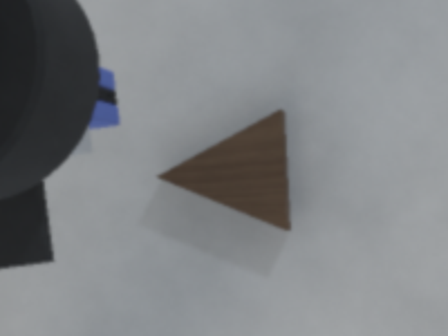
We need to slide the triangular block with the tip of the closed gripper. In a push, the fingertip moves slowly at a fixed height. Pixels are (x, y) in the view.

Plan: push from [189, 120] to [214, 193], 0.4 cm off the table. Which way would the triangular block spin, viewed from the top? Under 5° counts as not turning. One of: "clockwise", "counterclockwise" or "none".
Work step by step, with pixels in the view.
In the view, it goes mostly down.
The center of mass is at [243, 172].
The push's line passes left of the center of mass.
Pushing down, left of the center of mass, turns it counterclockwise.
Answer: counterclockwise
